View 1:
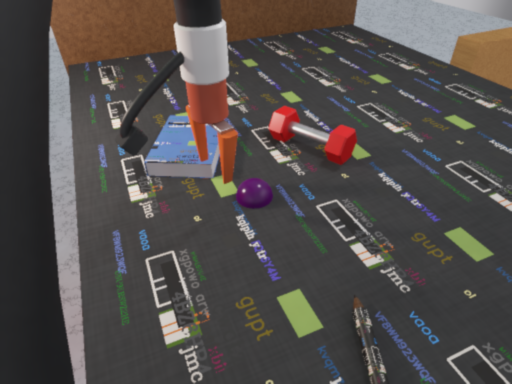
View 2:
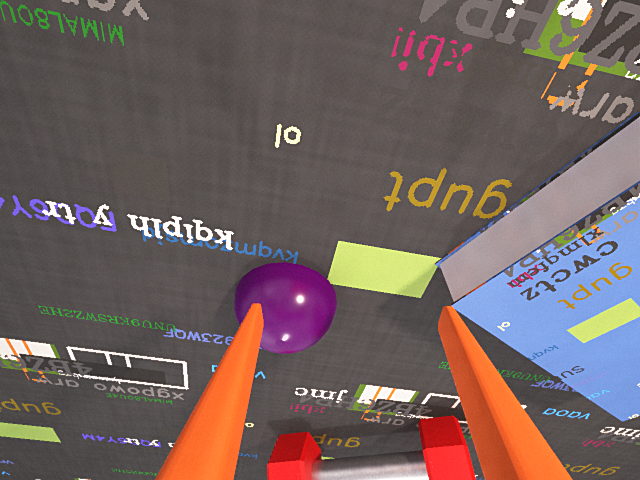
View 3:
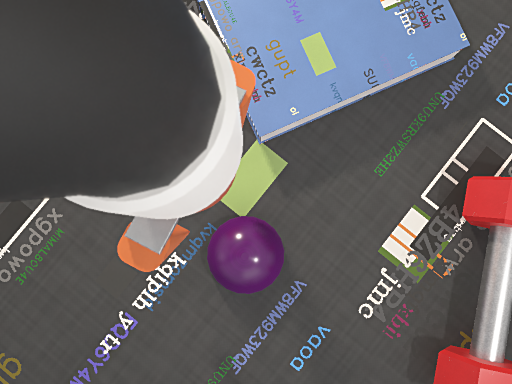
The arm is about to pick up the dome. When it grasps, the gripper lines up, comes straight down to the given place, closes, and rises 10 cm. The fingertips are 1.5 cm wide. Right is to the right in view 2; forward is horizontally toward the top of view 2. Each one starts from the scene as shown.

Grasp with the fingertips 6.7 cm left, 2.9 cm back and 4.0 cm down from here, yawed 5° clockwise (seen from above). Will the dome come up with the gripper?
No

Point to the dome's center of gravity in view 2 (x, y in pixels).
[284, 315]

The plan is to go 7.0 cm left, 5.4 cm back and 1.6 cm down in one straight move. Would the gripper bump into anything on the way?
No.
